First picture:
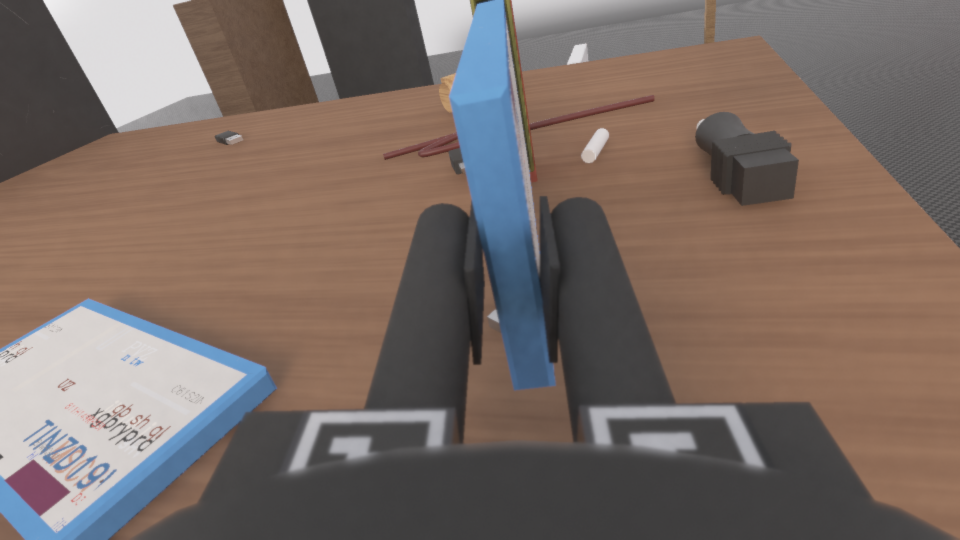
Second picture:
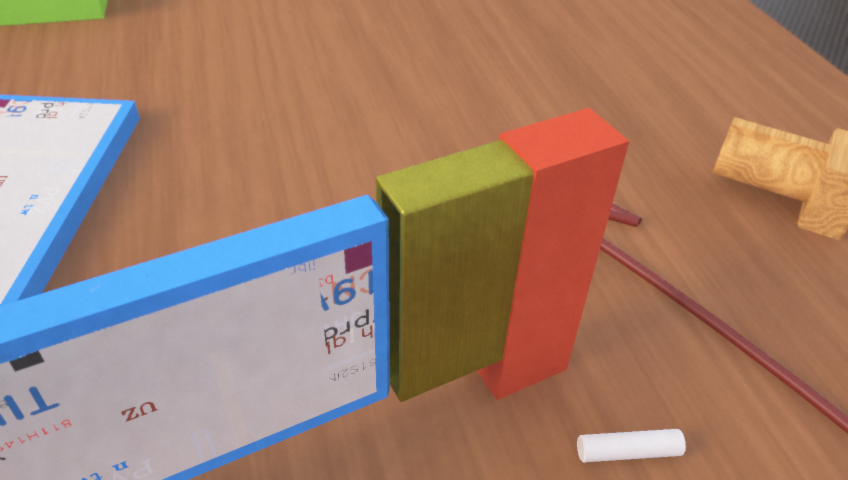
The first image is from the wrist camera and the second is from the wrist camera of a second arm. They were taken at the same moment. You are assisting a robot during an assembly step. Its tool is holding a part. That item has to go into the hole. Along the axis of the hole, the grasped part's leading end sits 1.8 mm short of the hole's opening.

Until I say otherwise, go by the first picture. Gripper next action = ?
It's lined up and straight, so push it straight in.
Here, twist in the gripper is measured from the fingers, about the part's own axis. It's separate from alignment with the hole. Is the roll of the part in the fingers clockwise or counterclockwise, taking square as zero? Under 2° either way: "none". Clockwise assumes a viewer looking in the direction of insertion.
counterclockwise
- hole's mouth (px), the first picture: (504, 91)
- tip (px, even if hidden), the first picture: (505, 93)
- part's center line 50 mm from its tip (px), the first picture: (506, 131)
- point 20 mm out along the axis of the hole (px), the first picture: (505, 104)
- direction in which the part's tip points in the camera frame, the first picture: [0.04, -0.55, 0.84]
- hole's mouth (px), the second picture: (389, 301)
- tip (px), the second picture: (383, 305)
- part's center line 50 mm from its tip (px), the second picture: (196, 373)
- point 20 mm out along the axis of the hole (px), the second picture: (319, 327)
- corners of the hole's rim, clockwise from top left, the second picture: (378, 187), (399, 214), (397, 394), (381, 367)
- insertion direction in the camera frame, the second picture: [0.89, -0.30, 0.35]
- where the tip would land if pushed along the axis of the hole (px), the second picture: (389, 302)
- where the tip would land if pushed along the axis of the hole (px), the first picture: (505, 91)
